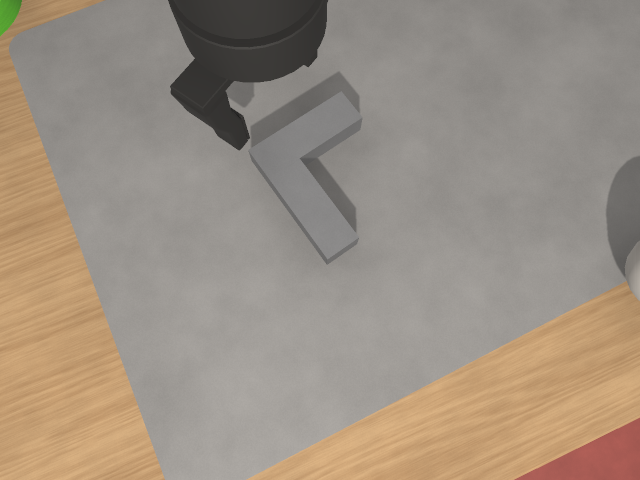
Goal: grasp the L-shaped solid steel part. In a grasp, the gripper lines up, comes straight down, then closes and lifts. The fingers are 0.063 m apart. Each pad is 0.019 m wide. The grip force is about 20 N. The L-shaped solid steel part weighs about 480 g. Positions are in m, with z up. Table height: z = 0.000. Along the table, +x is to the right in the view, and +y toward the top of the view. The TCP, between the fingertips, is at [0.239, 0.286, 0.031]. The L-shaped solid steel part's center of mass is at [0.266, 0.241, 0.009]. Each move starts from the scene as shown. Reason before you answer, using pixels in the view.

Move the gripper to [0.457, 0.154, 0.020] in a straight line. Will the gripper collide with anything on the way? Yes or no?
Path of the gripper's tip: [268, 94] to [621, 298]
Height above the table: 0.031 m to 0.020 m
After 0.237 m, a finger hits the ball at [639, 247].
Answer: Yes

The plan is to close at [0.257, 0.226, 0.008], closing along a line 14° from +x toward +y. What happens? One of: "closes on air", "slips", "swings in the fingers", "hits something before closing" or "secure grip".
Open fingertips: [249, 204] and [340, 183]
Their height above the table: 0.008 m
Way in: clear.
The fingers overlap it by 0.009 m from their tips.
Width at the pads: 0.032 m
Once gripped, the pads press on it head-on.
Weight: about 480 g
Center of mass: [309, 172], 0.016 m horizontally from the middle of where it's gripped
The pads can hold that.
Answer: secure grip
